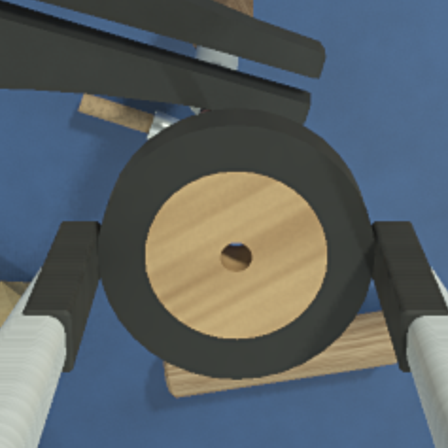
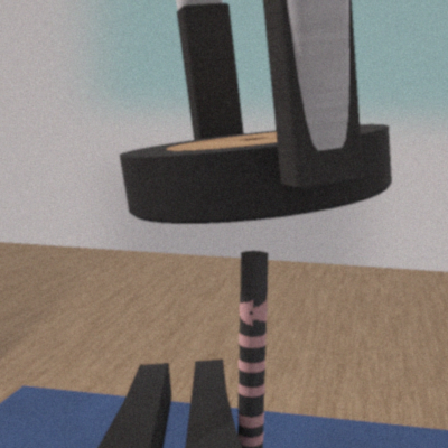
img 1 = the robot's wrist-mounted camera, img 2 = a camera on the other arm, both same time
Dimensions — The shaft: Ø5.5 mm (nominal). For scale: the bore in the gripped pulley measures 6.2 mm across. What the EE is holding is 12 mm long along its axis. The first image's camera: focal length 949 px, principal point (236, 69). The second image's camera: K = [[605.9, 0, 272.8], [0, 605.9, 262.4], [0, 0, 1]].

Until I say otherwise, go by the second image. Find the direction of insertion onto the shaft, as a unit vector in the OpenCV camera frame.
[-0.03, 0.97, 0.24]
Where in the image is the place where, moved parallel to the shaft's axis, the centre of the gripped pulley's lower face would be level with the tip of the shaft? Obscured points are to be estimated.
(259, 244)
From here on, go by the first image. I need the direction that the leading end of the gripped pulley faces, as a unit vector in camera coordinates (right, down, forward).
[0.00, -0.25, 0.97]
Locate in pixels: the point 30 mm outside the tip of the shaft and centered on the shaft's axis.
(192, 273)
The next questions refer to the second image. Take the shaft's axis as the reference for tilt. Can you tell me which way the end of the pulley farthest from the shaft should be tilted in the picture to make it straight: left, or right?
Right
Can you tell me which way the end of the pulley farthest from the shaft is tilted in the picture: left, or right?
Left
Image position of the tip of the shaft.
(254, 253)
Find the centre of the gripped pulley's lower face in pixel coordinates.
(260, 196)
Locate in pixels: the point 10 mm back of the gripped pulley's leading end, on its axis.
(254, 147)
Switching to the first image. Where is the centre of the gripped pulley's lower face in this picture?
(236, 231)
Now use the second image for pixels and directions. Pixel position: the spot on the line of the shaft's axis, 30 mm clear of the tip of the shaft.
(258, 94)
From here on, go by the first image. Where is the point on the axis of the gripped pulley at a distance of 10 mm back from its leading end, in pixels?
(236, 253)
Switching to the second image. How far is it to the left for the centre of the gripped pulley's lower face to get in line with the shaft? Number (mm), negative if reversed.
0.9
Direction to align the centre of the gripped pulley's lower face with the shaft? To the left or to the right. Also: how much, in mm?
0.9 mm left
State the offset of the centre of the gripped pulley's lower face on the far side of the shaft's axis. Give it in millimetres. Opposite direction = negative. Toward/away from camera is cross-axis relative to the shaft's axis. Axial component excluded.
8.3
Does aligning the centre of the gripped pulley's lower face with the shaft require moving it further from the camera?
no
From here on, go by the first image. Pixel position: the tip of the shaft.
(201, 191)
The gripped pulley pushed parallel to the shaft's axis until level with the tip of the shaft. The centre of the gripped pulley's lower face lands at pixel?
(237, 206)
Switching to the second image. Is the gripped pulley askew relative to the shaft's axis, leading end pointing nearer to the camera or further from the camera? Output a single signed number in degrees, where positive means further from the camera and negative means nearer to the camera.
1.2
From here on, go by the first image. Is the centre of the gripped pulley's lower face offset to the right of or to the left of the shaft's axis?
right
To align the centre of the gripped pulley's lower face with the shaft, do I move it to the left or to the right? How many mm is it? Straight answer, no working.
7.9 mm left
